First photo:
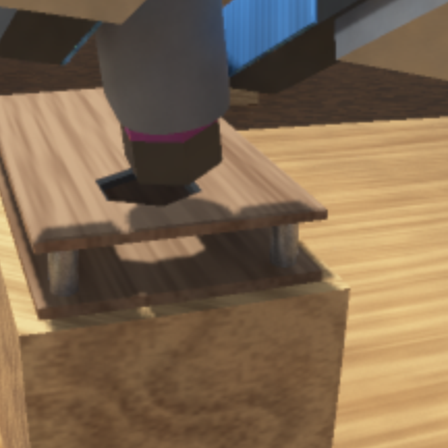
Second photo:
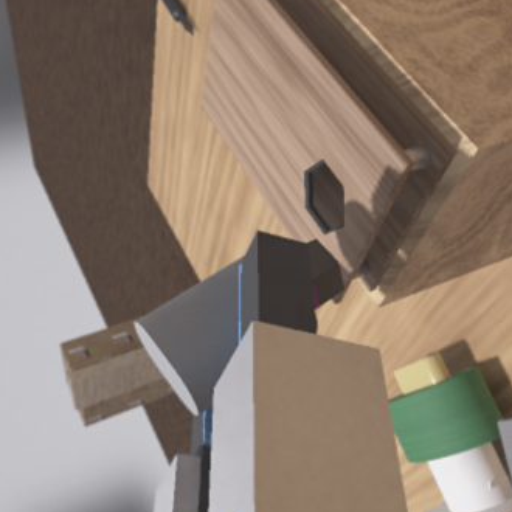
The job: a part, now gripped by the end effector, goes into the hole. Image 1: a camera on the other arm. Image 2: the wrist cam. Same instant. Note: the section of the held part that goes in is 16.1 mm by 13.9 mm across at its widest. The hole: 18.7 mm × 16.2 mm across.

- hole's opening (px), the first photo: (147, 185)
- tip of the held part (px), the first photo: (173, 161)
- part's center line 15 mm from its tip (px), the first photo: (163, 78)
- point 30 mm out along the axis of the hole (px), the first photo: (148, 23)
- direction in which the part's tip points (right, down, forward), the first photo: [0.08, 0.83, 0.55]
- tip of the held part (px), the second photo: (324, 265)
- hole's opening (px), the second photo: (323, 198)
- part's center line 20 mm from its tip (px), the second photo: (257, 308)
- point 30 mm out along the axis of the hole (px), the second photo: (220, 227)
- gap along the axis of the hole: 1.13 cm
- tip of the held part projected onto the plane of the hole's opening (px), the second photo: (361, 253)
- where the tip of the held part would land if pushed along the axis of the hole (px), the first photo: (173, 226)
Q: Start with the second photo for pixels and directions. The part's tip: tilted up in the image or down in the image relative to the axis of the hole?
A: up
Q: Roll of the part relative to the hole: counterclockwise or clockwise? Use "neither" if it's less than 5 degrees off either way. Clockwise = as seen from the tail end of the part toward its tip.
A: neither
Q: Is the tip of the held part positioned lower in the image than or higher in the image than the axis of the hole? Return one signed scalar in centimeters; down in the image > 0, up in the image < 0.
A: +1.60
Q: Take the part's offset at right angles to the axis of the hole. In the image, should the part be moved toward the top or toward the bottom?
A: Top
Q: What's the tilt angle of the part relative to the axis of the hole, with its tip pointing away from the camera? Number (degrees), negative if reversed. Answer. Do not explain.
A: -3
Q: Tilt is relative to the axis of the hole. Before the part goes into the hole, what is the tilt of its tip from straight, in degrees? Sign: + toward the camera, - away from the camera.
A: +3°
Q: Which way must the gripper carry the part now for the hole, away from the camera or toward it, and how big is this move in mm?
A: Away from the camera, 9.7 mm.
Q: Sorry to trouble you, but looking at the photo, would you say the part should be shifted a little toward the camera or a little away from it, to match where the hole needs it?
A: away
